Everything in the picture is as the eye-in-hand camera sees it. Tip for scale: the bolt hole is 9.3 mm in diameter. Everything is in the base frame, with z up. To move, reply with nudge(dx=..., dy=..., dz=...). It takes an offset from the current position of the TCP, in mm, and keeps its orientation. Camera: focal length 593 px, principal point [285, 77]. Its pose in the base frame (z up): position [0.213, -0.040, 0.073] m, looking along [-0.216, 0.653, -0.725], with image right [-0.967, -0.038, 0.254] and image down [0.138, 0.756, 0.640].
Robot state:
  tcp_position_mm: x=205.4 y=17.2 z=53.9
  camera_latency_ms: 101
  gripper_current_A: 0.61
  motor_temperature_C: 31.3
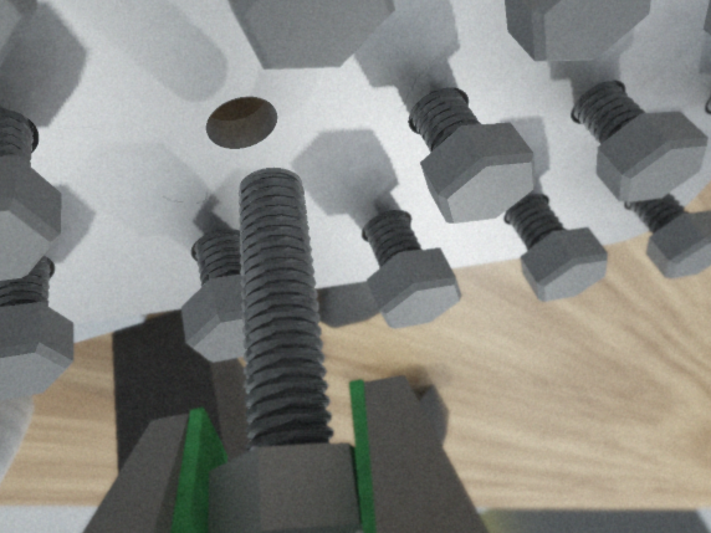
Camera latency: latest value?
101 ms

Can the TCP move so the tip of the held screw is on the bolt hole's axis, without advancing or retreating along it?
nudge(dx=1.8, dy=-2.9, dz=0.0)
